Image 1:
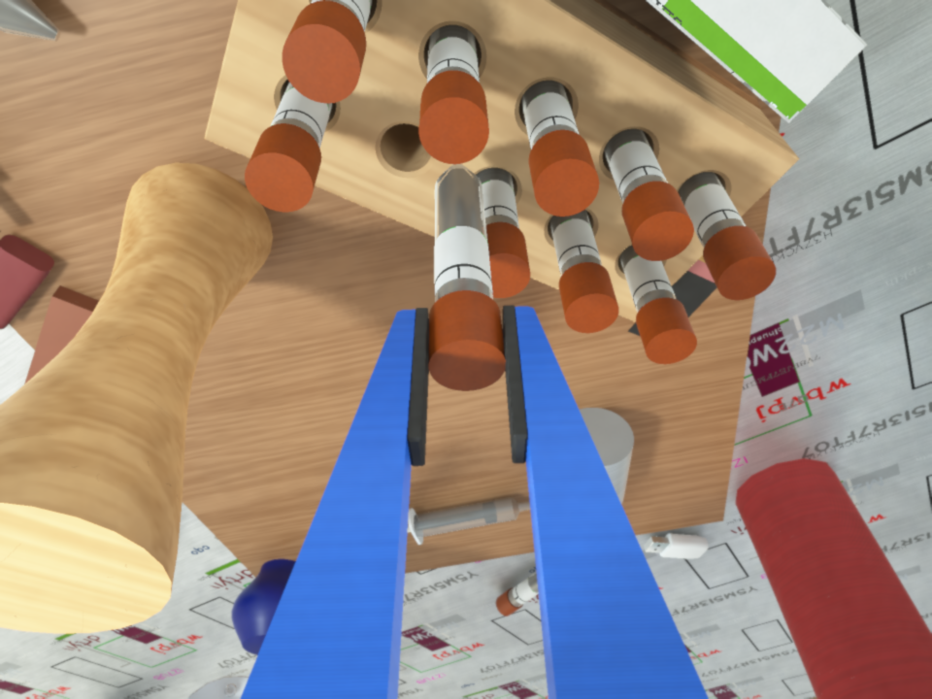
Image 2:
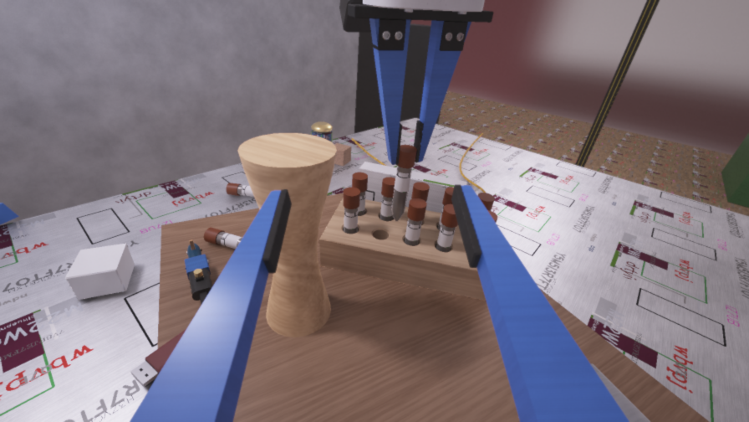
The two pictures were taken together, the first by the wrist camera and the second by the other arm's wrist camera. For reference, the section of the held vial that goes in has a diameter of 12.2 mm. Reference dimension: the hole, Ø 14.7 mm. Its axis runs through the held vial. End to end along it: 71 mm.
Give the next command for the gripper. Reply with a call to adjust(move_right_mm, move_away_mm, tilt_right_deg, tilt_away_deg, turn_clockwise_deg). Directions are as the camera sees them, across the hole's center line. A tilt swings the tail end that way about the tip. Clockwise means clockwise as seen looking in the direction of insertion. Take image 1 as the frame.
adjust(-14.2, 2.3, -1, -1, 0)

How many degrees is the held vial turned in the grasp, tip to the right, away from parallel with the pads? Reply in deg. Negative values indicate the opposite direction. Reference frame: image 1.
-1
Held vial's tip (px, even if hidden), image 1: (457,167)
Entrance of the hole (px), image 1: (406,150)
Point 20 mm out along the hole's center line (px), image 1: (402,188)
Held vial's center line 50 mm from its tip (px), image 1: (463,291)
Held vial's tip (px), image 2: (396,221)
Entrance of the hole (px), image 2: (380,233)
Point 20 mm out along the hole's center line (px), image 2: (382,216)
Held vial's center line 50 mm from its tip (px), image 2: (403,172)
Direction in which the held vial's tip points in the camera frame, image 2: [-0.08, 0.81, 0.59]
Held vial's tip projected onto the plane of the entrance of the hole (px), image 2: (395,230)
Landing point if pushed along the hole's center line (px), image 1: (456,146)
